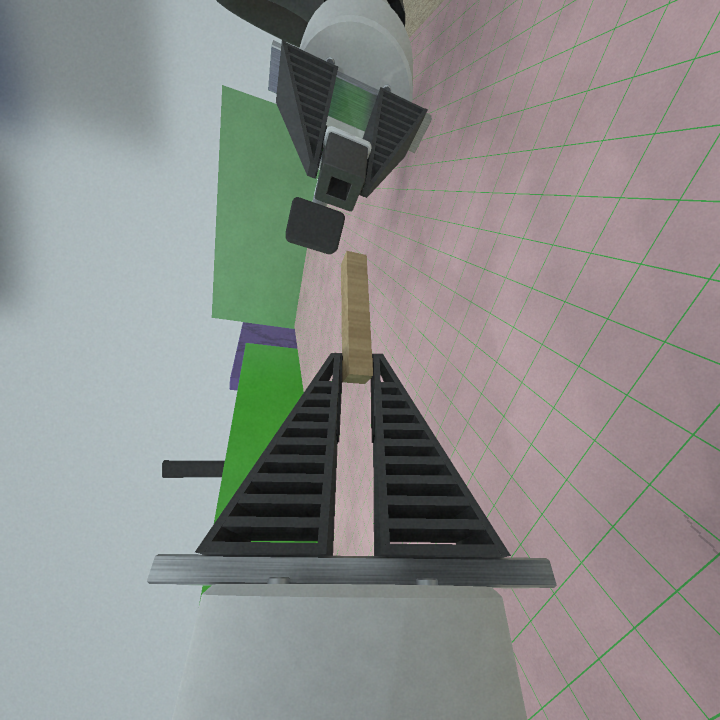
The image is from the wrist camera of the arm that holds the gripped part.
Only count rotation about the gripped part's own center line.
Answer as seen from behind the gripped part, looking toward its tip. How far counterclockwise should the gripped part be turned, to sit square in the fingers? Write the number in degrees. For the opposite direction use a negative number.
18
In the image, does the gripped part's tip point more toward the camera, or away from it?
away
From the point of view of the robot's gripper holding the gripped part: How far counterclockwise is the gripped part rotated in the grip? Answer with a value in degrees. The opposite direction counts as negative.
-18
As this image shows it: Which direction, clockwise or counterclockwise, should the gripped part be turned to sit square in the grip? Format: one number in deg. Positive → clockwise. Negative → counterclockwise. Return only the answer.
-18
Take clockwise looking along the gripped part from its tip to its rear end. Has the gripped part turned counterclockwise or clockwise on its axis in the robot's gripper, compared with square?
counterclockwise
